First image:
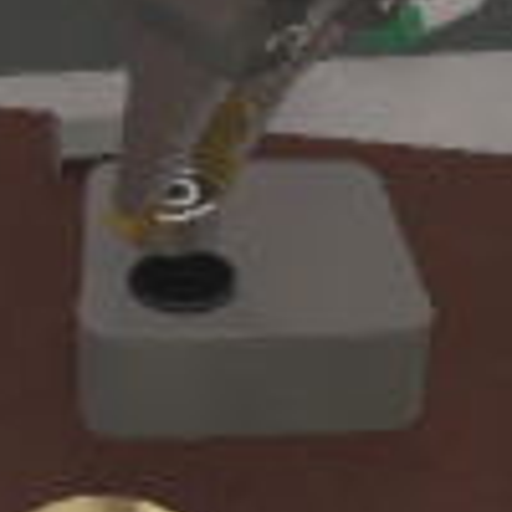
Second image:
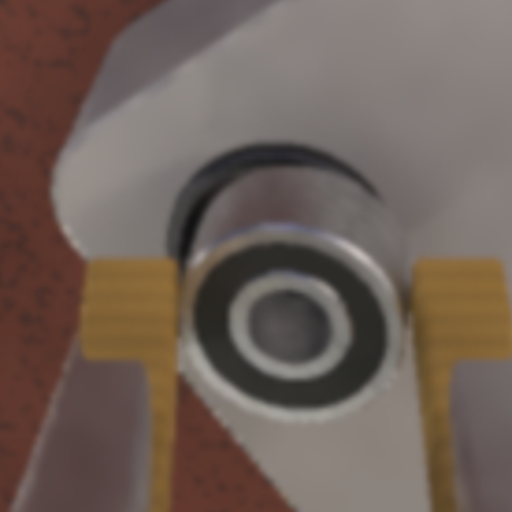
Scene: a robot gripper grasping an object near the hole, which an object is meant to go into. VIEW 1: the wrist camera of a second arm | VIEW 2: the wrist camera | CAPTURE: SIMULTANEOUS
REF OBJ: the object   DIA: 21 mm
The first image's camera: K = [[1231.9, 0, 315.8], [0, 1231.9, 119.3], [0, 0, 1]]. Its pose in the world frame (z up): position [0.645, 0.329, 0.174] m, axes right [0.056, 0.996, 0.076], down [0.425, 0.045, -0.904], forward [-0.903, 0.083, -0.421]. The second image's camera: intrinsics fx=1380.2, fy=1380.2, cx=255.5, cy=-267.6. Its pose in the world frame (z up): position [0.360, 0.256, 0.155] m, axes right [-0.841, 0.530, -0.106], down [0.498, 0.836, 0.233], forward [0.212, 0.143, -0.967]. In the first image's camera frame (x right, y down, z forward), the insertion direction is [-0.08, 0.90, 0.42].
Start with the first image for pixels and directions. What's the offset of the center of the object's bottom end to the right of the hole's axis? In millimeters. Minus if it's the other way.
-3.0
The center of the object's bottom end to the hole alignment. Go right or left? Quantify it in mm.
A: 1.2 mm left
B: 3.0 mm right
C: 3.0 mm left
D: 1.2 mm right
B
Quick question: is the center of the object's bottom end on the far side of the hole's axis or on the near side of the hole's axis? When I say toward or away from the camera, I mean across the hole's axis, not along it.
Far side
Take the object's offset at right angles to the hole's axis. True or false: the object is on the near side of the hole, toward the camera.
False
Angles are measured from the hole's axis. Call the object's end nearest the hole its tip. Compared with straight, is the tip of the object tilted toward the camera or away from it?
The tip is tilted 4° away from the camera.
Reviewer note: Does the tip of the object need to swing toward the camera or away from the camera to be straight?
The tip needs to swing 4° toward the camera.
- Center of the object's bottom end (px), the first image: (171, 227)
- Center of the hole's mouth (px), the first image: (184, 275)
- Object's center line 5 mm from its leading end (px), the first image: (172, 208)
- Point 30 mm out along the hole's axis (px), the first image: (188, 152)
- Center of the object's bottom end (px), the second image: (302, 262)
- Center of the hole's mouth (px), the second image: (279, 258)
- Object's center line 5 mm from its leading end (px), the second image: (295, 295)
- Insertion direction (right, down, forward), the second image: [0.11, -0.23, 0.97]
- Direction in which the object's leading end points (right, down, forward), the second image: [0.16, -0.26, 0.95]
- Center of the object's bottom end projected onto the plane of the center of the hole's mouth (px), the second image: (308, 211)
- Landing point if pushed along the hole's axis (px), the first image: (170, 261)
